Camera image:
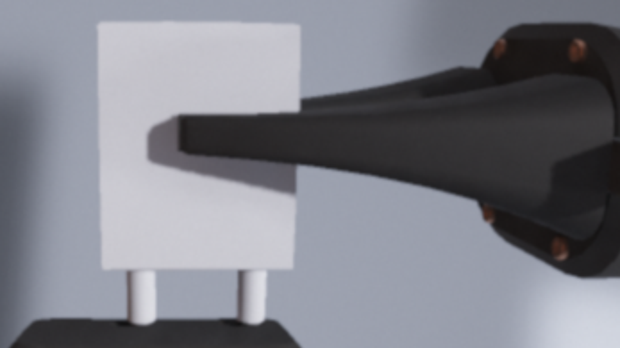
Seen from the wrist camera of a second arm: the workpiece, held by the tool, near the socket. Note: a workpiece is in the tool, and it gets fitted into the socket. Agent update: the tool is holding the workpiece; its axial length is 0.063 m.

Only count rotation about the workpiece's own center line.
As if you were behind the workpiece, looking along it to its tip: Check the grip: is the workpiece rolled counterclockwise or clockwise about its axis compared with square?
Clockwise
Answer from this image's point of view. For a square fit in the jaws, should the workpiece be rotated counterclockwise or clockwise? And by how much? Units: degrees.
3° counterclockwise
